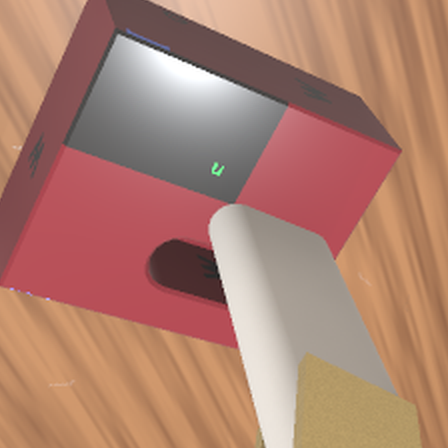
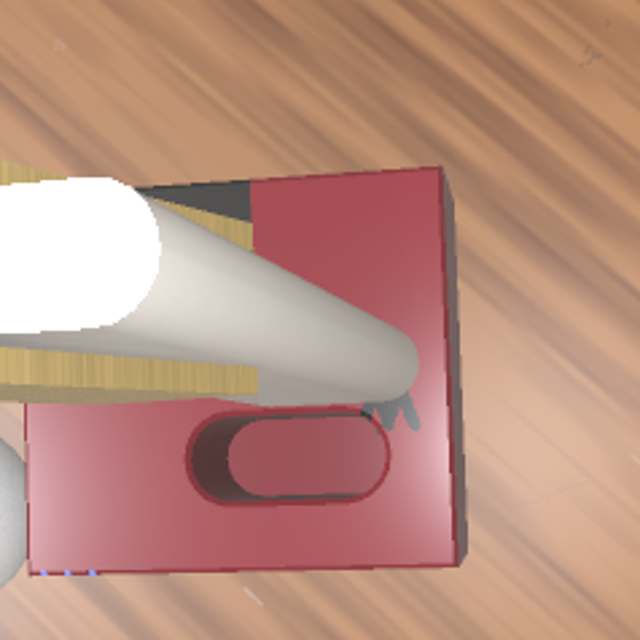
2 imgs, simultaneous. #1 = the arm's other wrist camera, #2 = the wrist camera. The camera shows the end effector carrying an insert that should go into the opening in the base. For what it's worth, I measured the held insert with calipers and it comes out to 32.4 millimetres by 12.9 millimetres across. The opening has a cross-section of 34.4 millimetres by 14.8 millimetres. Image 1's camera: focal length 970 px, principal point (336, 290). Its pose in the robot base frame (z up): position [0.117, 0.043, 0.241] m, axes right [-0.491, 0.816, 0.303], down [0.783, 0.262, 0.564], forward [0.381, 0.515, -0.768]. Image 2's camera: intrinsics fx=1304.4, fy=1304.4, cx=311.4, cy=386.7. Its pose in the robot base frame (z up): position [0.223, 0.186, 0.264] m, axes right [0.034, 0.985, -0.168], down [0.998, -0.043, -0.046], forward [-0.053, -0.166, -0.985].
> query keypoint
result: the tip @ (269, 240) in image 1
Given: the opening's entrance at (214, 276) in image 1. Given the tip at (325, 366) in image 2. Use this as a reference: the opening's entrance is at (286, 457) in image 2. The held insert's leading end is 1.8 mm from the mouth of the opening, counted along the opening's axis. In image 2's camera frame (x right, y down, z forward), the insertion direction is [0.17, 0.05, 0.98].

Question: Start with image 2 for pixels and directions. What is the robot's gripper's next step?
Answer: Tilt the insert's tail end 5.8° right, pivoting on its tip. Shift the insert 7.2 mm left and 15.5 mm toward the bottom of the picture. Then guide it straight in.
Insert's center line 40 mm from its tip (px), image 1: (302, 329)
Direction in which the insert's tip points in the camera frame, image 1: [-0.23, -0.52, 0.82]
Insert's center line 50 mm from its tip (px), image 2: (230, 337)
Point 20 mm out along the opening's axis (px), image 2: (262, 457)
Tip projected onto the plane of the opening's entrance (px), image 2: (327, 367)
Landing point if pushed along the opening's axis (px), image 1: (268, 237)
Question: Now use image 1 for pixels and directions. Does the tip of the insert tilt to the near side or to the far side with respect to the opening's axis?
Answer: Far side
